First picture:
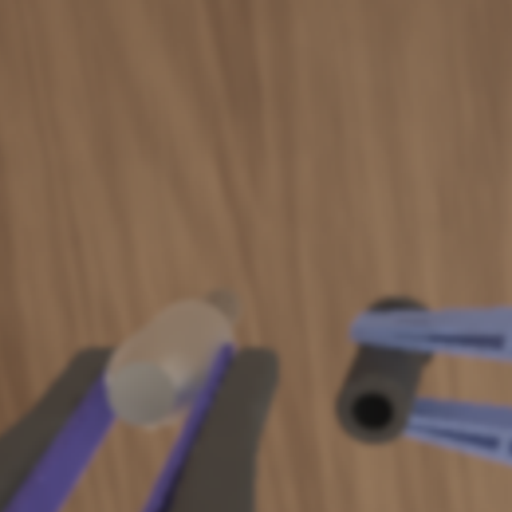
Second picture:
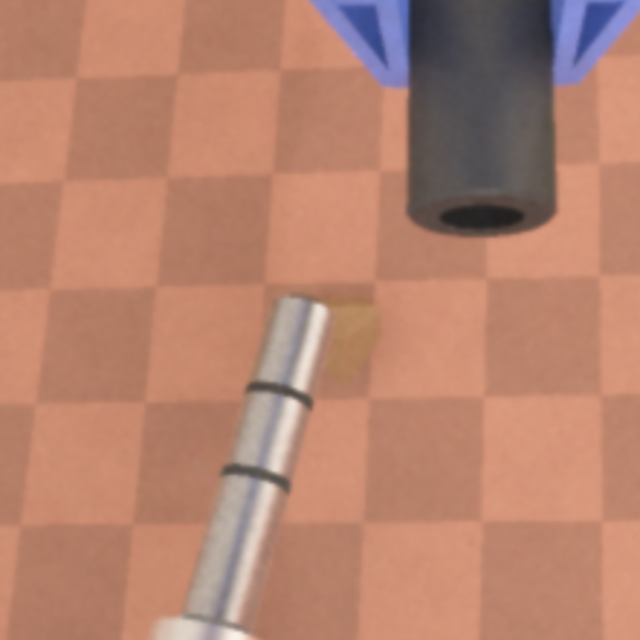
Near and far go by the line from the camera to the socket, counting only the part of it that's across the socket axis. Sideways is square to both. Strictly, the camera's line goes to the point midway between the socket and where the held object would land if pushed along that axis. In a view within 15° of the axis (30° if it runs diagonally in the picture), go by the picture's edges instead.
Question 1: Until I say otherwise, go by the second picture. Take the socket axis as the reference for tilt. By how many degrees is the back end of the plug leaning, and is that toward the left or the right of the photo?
12.4°, toward the left.

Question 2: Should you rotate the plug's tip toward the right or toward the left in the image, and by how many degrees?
Toward the left, 12.4°

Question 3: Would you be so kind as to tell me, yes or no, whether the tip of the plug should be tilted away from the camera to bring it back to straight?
No

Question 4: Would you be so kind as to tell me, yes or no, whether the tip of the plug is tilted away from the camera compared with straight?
Yes

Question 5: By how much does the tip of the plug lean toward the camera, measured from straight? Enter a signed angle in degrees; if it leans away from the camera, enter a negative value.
-7.6°

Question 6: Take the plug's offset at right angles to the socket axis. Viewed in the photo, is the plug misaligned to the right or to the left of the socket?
Left

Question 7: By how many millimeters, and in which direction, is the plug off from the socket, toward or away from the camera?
25 mm away from the camera

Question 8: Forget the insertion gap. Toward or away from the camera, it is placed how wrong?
Too far away from the camera

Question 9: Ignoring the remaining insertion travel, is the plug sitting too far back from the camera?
Yes.
